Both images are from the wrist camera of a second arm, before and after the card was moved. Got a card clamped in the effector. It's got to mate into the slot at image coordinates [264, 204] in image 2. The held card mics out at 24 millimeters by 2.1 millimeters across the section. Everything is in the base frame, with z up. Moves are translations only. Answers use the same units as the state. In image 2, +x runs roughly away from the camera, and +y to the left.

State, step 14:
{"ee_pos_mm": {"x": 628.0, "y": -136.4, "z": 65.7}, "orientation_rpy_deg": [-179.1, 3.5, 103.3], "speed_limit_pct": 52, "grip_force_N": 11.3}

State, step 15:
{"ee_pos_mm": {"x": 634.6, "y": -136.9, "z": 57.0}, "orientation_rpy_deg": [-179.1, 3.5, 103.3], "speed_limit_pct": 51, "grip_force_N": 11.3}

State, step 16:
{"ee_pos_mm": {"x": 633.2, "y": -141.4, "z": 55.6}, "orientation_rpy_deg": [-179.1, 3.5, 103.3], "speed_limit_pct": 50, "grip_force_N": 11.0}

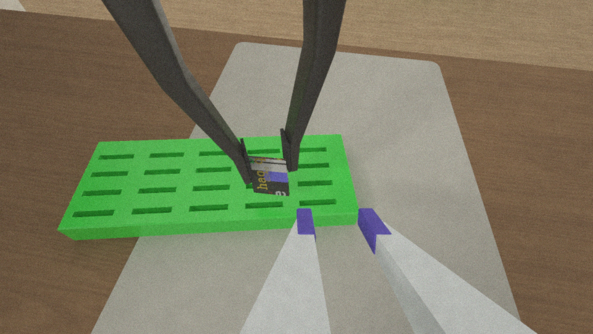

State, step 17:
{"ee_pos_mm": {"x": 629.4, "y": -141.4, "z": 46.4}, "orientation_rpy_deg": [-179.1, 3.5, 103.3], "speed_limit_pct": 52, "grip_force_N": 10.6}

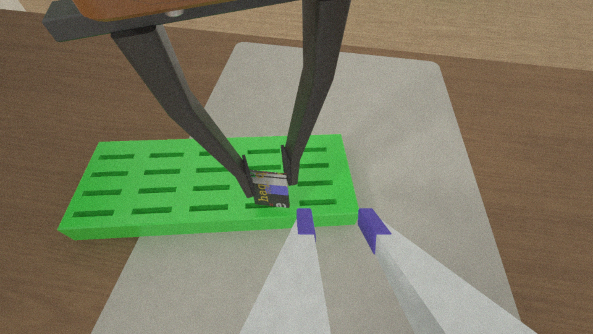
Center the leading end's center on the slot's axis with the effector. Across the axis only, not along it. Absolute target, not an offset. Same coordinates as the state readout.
{"x": 631.9, "y": -135.5, "z": 46.4}
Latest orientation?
[-179.1, 3.5, 103.3]
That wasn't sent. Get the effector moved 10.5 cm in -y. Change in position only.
{"x": 0.0, "y": -105.0, "z": 0.0}
